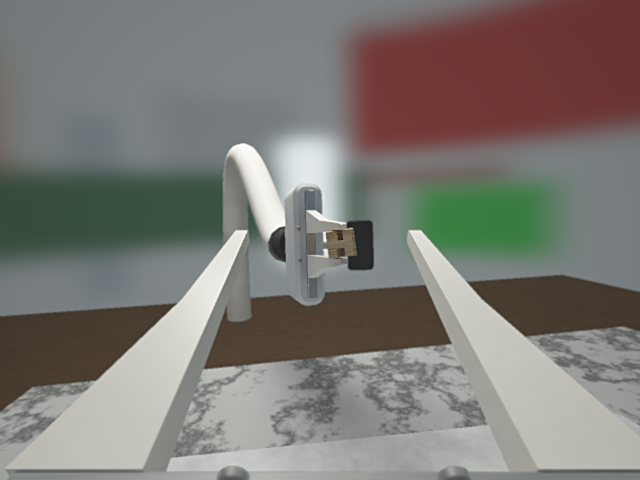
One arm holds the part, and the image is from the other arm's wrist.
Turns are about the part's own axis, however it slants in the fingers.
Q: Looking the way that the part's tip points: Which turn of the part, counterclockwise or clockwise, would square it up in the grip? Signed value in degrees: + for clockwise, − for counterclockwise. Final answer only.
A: -6
